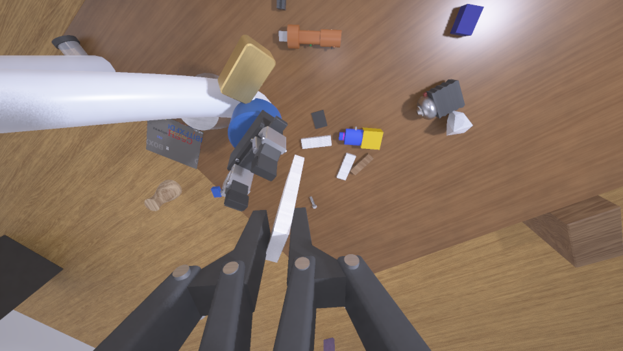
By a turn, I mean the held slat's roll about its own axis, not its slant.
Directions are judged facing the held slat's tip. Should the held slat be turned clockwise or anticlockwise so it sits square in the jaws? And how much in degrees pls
21.3 degrees clockwise
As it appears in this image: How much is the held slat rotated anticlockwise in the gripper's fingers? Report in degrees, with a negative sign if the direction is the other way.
-21.3
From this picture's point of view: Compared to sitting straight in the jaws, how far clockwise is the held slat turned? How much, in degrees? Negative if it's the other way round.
21.3
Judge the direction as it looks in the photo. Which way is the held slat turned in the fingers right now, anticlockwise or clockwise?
clockwise
